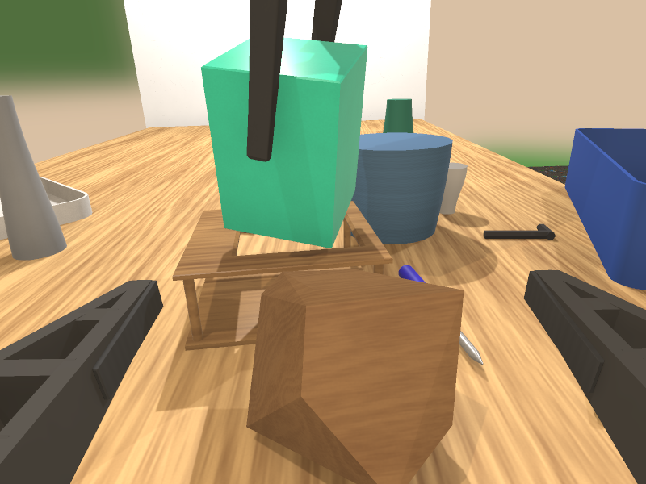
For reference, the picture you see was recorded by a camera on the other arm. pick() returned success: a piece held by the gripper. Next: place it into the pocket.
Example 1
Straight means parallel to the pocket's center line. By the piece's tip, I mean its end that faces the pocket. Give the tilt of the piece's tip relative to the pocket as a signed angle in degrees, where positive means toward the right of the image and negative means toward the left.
-2°
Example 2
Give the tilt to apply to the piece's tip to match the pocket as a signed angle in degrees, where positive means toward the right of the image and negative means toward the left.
+2°
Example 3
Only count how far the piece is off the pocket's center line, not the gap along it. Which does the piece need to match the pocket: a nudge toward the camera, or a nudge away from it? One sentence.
It needs a nudge away from the camera.
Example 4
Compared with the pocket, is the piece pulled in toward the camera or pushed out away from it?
Pulled in
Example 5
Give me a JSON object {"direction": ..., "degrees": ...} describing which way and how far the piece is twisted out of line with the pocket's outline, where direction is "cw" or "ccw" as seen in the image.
{"direction": "cw", "degrees": 22}
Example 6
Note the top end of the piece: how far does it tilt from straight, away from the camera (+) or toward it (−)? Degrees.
-17°
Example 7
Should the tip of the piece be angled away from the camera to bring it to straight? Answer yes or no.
no
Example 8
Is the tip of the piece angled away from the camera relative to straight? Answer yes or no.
yes
